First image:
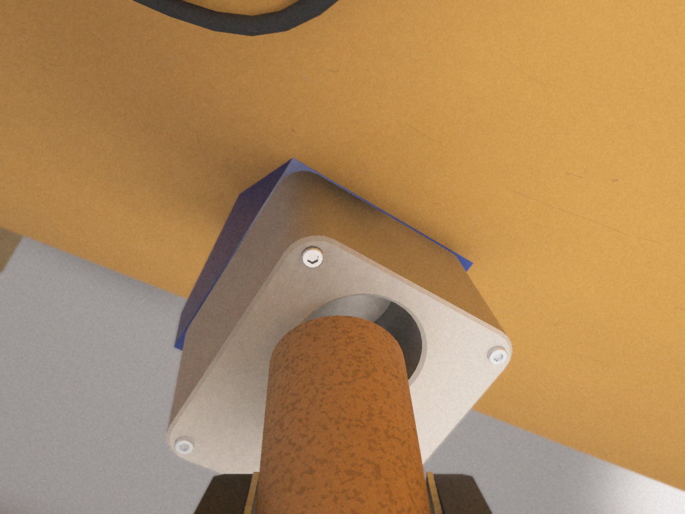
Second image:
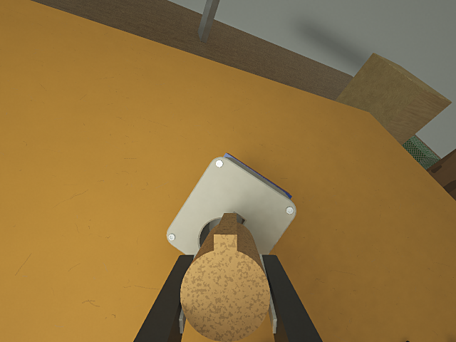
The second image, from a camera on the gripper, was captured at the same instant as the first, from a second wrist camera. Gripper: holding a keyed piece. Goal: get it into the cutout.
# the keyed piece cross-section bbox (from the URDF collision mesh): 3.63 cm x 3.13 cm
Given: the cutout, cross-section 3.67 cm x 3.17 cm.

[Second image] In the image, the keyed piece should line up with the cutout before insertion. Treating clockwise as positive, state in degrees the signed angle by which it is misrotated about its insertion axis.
-33.4°

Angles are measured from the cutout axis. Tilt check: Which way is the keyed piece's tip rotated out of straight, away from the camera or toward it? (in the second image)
The tip is rotated 7.9° away from the camera.

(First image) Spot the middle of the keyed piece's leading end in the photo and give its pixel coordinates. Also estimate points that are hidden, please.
(337, 369)

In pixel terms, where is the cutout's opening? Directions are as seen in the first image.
(358, 355)

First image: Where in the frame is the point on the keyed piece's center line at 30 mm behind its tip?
(341, 477)

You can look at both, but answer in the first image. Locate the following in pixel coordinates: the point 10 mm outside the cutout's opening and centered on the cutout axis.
(364, 380)

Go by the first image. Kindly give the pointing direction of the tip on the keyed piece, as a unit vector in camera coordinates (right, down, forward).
[-0.03, -0.53, 0.85]

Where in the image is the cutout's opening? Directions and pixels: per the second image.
(222, 242)

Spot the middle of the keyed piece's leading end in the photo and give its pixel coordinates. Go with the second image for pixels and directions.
(230, 245)

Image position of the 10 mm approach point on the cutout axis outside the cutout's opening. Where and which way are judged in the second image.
(220, 247)

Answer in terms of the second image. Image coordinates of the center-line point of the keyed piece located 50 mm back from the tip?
(227, 274)

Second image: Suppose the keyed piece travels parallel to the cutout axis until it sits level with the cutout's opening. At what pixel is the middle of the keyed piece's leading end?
(230, 243)

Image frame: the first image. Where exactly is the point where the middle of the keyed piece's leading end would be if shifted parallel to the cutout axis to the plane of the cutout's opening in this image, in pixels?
(334, 356)
